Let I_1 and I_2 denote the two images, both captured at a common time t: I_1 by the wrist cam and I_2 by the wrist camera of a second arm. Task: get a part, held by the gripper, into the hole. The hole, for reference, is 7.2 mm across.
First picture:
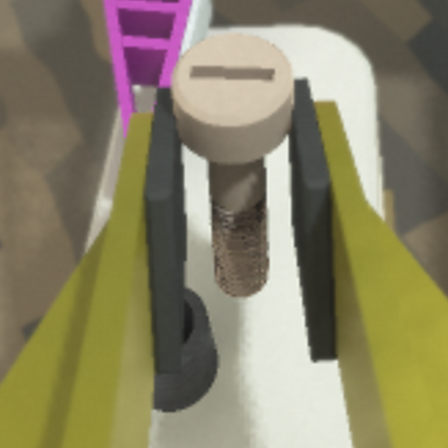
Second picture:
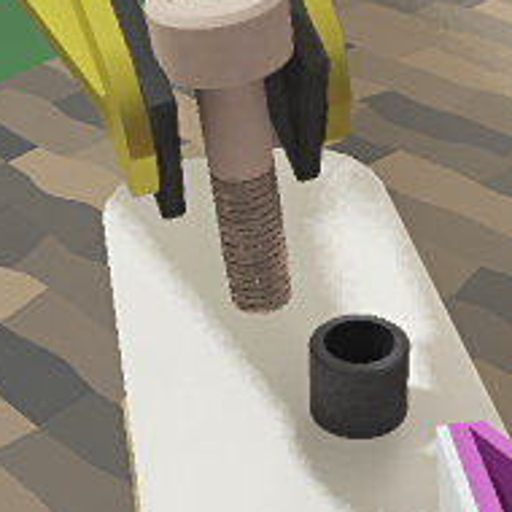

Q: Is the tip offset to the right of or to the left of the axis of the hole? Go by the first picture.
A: right
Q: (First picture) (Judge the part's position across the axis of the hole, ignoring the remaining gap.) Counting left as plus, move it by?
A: 10 mm
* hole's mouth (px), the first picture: x=162, y=324
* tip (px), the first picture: x=241, y=274
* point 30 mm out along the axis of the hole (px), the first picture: x=113, y=149
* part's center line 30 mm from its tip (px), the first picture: x=232, y=79
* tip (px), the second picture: x=262, y=296
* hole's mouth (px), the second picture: x=359, y=341
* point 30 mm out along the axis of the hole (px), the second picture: x=364, y=63
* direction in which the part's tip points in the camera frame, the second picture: [0.13, 0.75, 0.65]
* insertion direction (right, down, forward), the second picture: [0.05, 0.78, 0.63]
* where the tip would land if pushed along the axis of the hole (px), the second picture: x=264, y=360
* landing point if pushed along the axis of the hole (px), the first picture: x=250, y=315
